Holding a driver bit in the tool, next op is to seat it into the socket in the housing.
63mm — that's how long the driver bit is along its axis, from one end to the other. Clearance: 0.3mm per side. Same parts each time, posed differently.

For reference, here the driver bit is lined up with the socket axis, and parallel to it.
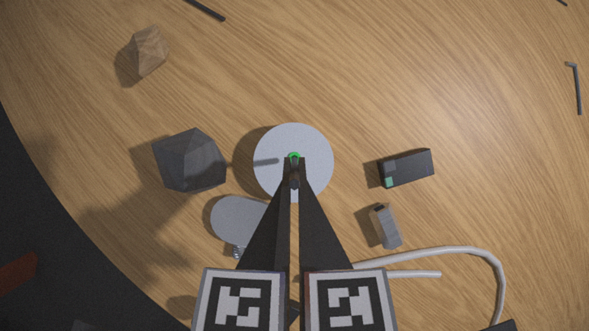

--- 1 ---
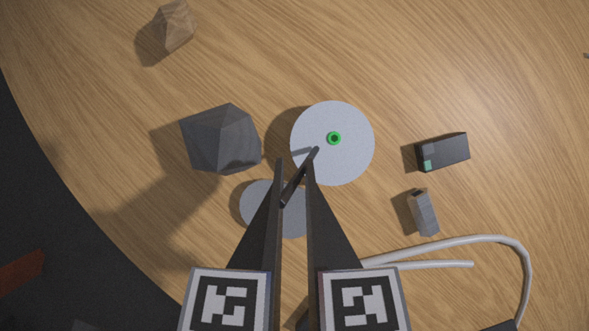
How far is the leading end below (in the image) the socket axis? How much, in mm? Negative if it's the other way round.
+5.1
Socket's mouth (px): (334, 138)
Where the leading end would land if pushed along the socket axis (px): (316, 148)

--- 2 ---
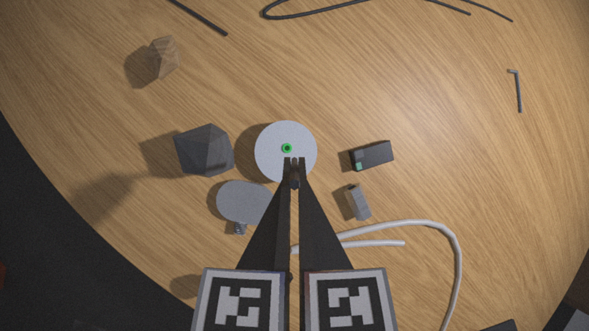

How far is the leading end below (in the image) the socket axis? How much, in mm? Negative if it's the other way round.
+3.6
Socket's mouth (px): (287, 148)
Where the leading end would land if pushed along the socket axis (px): (283, 153)

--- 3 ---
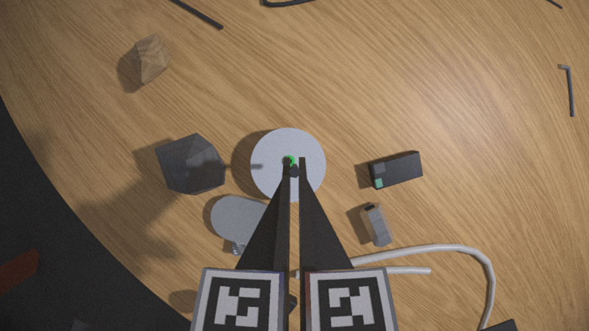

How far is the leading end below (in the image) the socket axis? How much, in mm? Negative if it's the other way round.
+0.3
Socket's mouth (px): (288, 161)
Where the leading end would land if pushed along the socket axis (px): (294, 161)

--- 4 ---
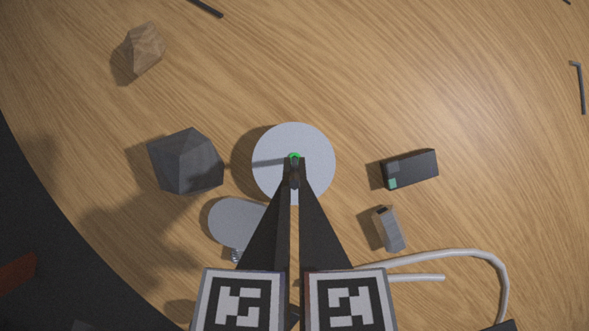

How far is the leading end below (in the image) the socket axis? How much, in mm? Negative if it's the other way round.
+0.1
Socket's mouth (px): (294, 159)
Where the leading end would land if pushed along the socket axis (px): (294, 159)
